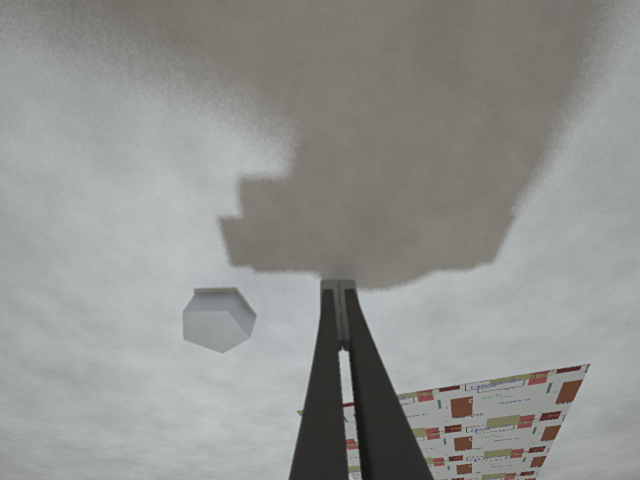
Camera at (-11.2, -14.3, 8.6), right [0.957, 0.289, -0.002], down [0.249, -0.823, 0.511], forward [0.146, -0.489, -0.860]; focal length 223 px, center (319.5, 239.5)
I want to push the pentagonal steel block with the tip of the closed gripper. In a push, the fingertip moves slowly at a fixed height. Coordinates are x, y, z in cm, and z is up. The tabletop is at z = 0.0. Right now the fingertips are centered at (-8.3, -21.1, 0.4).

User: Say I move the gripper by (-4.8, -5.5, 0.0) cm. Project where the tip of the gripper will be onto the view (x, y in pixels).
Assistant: (226, 336)

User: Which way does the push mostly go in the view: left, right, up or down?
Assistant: left

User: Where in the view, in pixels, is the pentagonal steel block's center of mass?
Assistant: (218, 321)

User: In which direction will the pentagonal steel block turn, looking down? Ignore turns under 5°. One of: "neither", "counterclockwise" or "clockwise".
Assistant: clockwise
